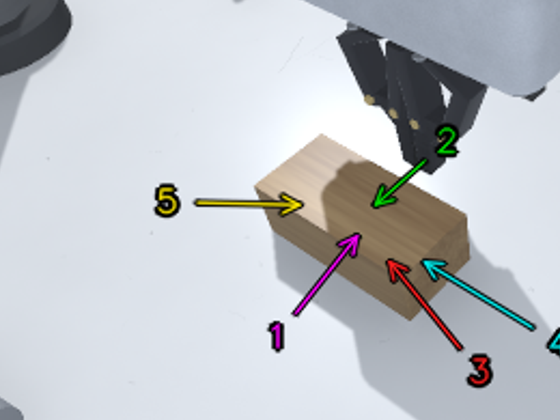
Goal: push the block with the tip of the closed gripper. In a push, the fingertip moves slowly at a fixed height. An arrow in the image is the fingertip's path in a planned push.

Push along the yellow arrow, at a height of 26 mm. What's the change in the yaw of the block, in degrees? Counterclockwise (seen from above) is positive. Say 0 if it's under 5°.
-11
